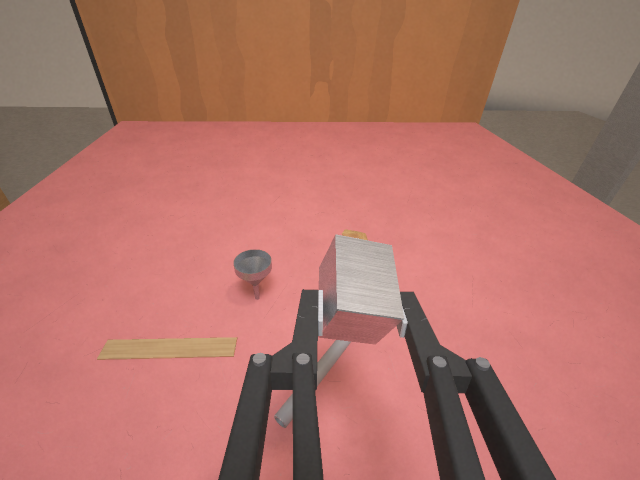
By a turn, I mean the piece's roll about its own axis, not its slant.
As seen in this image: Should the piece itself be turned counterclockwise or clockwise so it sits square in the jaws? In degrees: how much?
14.6 degrees counterclockwise
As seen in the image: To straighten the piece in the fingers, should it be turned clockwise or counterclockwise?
counterclockwise
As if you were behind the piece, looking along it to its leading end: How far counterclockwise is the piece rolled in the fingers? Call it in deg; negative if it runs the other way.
-14.6
